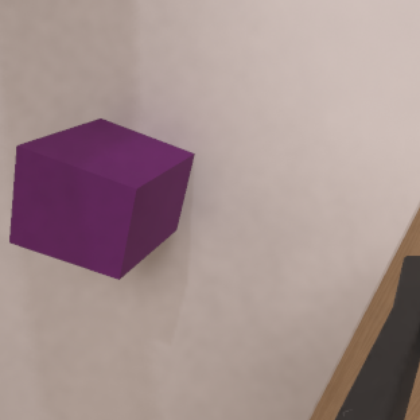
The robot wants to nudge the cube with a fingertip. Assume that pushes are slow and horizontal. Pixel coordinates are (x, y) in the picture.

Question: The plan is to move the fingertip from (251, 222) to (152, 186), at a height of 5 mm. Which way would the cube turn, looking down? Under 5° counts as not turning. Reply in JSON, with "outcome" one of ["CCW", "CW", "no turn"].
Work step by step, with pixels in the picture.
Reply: In the picture, it goes mostly left.
The center of mass is at (109, 194). Projected to the push's height, it's at (135, 179).
The push's line passes through the center of mass.
Pushing left, through the center of mass, slides it with almost no turn.
Answer: {"outcome": "no turn"}
